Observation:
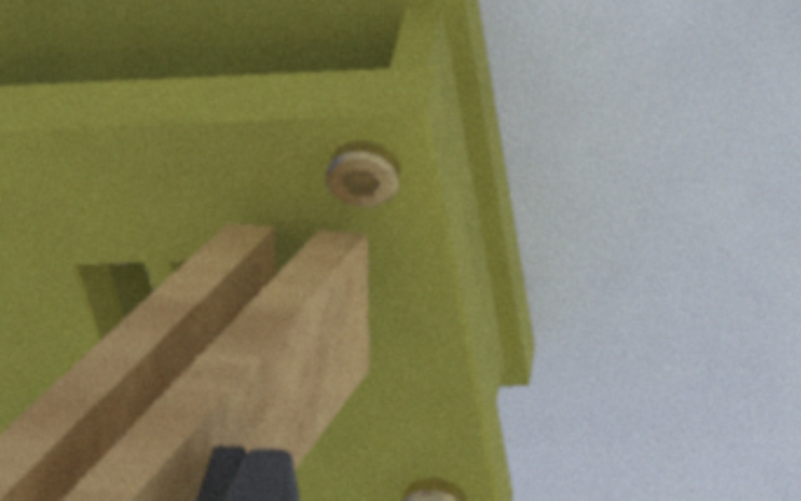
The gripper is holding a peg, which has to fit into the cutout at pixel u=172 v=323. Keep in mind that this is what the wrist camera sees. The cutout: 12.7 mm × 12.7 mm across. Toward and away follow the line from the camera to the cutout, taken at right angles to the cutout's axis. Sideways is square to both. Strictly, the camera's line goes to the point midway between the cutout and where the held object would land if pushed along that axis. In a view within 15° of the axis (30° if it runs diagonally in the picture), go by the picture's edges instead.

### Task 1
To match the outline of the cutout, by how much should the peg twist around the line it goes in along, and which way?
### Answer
Anticlockwise, 3°.
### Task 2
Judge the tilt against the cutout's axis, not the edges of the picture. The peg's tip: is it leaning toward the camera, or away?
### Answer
away
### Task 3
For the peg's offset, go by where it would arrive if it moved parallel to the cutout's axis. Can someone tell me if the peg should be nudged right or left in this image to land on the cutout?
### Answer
It should be nudged left.
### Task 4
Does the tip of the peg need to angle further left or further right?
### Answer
Further left
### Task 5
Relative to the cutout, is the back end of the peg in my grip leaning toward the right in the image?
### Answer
No
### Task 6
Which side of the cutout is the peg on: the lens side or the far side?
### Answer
the lens side
